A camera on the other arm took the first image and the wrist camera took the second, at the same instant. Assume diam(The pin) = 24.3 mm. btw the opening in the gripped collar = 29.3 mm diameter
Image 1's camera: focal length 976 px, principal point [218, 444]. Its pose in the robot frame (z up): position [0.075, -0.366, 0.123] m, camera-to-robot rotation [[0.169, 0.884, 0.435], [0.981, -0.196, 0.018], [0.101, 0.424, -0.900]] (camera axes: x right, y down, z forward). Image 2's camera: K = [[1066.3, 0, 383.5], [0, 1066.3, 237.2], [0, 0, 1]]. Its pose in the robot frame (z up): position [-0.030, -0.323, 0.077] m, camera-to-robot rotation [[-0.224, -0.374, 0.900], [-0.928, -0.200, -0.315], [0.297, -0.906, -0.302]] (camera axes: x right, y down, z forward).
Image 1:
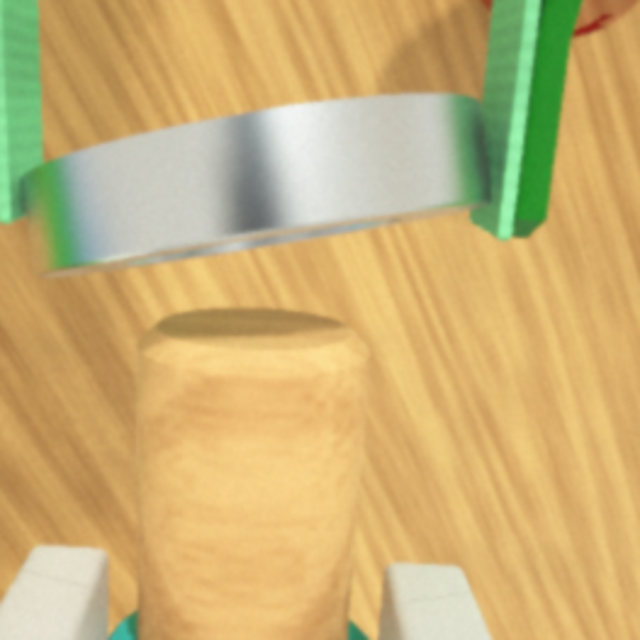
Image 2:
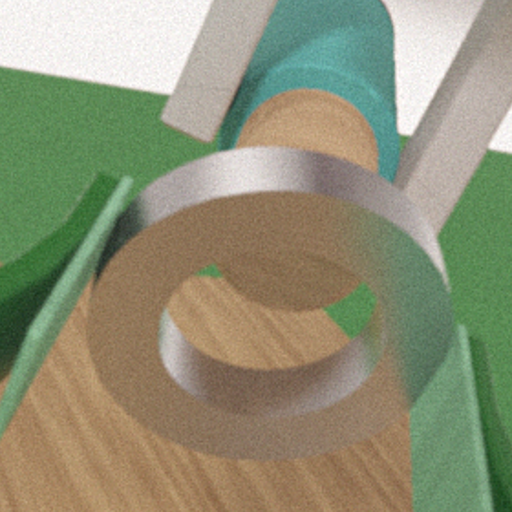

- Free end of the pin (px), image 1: [254, 326]
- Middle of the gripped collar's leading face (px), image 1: [260, 242]
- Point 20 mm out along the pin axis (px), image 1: [262, 124]
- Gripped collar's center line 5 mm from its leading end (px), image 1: [253, 194]
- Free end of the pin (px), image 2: [291, 243]
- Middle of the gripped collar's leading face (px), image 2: [272, 291]
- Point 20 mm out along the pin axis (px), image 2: [278, 310]
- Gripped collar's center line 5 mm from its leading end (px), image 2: [273, 316]
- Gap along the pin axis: 0.81 cm
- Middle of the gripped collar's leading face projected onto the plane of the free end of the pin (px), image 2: [277, 265]
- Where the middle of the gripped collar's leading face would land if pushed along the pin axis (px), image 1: [257, 318]
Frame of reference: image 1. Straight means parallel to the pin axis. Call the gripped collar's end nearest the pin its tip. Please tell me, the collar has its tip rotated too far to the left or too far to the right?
Too far to the right.
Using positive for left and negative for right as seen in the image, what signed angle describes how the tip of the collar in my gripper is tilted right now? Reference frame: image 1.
-10.9°
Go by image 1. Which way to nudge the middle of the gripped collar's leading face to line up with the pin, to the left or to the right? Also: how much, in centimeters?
Left, 0.03 cm
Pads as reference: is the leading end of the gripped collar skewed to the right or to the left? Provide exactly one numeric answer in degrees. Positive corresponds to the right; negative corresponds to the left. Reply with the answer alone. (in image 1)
11.0
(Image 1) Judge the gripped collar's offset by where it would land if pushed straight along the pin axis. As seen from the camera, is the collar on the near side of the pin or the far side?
far
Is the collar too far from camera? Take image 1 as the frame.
Yes
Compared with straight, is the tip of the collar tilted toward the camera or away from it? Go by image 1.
The tip is tilted 9.4° toward the camera.
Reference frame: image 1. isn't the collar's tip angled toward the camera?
yes
